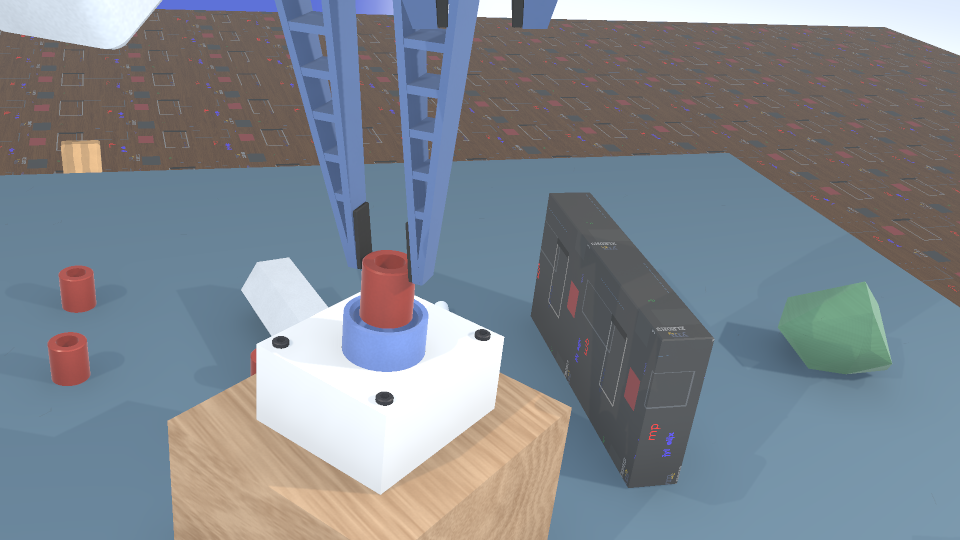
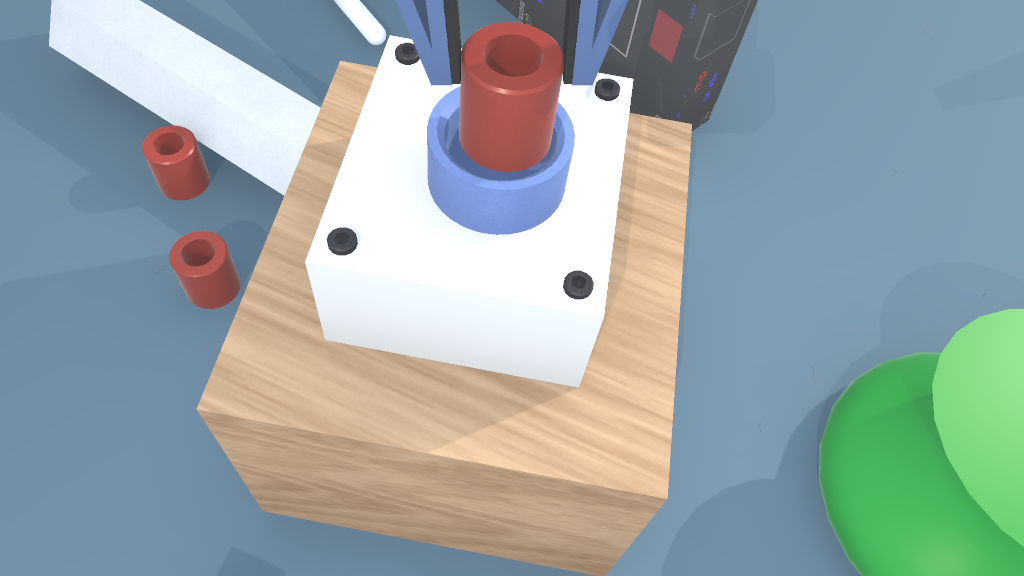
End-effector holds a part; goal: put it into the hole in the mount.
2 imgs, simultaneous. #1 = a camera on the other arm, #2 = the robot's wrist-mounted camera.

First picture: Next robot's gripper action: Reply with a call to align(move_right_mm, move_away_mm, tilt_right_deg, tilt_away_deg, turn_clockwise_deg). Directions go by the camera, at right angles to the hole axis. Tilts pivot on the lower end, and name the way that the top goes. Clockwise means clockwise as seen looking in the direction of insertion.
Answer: align(0.0, 1.4, 0, 0, 0)
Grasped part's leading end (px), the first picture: (386, 314)
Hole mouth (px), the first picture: (386, 312)
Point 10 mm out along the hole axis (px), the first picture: (388, 286)
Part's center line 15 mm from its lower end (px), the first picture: (388, 274)
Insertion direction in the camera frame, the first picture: [-0.11, 0.88, 0.46]
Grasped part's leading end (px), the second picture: (505, 136)
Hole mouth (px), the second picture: (501, 131)
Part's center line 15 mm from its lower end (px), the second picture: (511, 75)
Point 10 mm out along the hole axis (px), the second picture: (505, 92)
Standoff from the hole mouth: 0.2 mm
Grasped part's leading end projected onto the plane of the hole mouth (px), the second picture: (505, 136)
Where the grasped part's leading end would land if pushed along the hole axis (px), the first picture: (386, 315)
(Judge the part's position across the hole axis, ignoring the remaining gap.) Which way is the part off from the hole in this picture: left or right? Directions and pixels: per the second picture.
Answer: right
